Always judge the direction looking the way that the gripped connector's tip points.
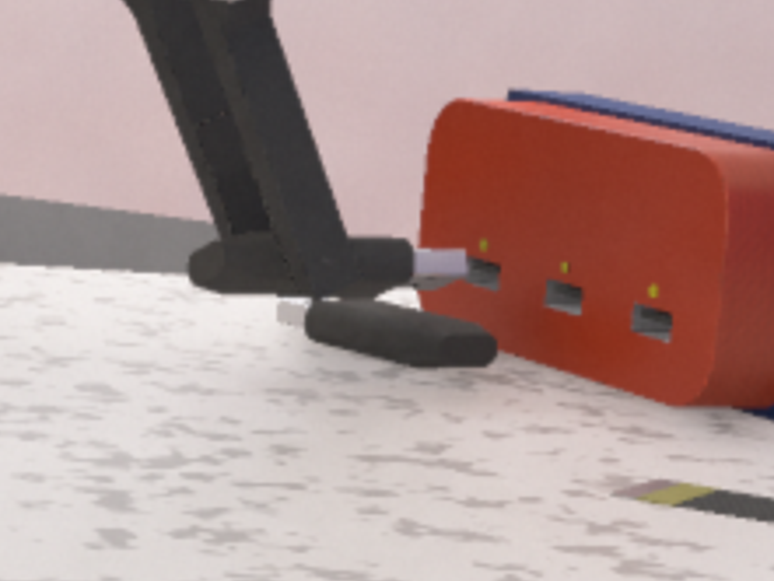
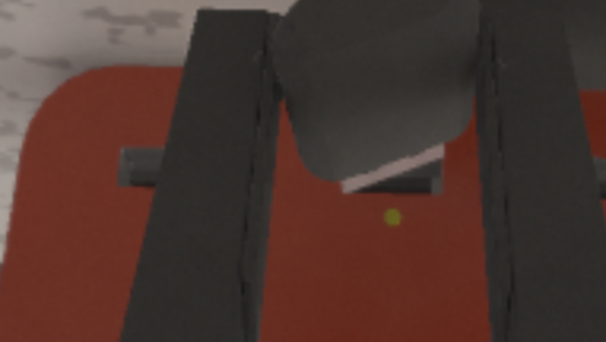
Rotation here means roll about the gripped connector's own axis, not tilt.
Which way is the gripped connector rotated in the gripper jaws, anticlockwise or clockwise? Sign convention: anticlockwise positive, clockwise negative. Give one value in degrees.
21

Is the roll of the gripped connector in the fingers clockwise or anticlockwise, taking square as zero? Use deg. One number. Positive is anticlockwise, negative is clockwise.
21

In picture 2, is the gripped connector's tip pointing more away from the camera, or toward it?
Away
